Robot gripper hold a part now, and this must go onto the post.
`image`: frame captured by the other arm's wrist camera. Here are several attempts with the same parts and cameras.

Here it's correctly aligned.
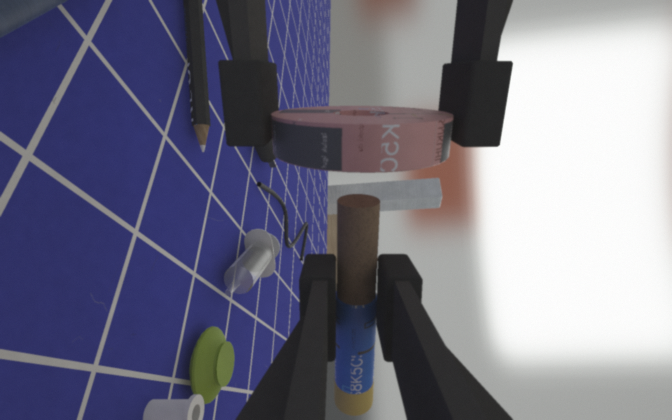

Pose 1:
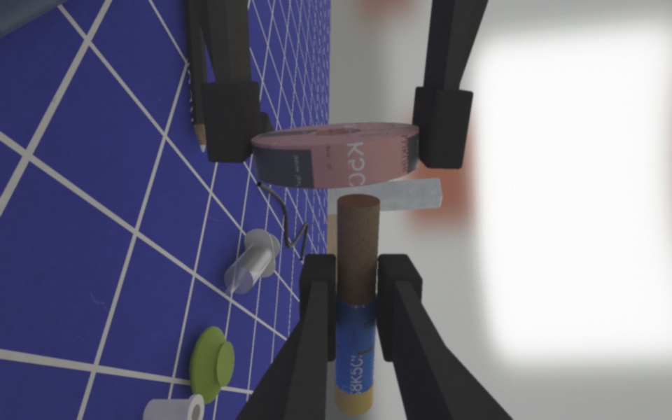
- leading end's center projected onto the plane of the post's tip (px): (336, 194)
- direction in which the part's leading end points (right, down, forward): [0.07, 0.94, 0.32]

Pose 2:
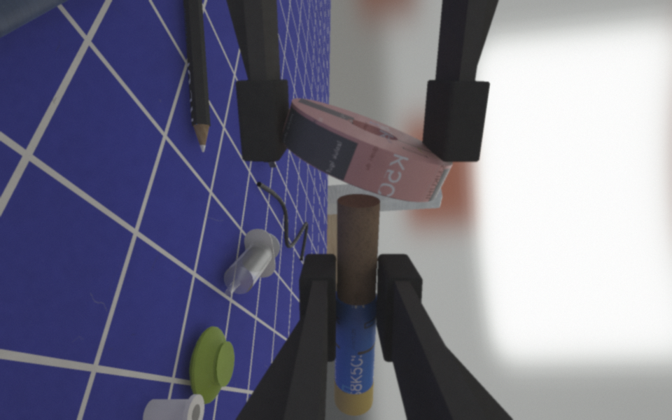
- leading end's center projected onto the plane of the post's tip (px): (358, 196)
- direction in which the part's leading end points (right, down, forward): [-0.34, 0.87, 0.36]

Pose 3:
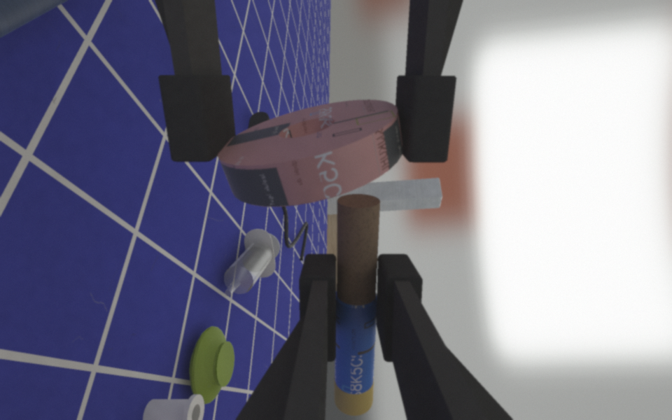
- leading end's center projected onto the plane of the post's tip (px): (317, 202)
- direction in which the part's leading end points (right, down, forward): [0.22, 0.86, 0.46]

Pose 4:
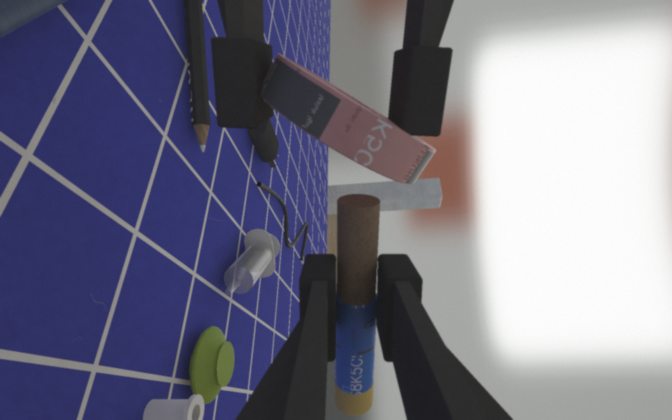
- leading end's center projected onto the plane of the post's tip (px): (339, 201)
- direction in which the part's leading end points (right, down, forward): [-0.50, 0.81, 0.30]

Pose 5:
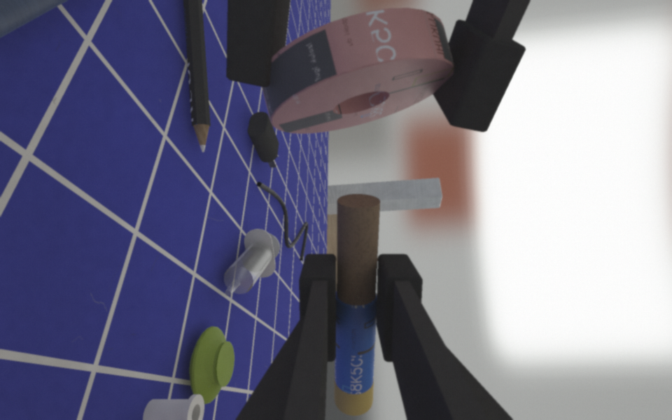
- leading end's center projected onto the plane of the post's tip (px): (358, 203)
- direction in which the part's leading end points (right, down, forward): [0.25, 0.97, -0.01]

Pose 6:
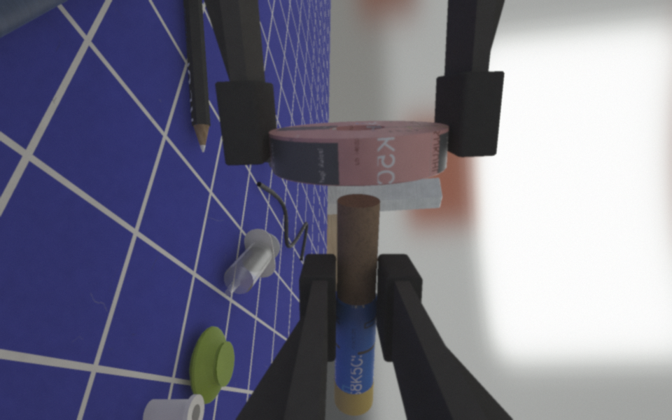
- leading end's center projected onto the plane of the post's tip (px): (357, 201)
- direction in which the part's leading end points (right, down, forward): [0.04, 0.95, 0.31]
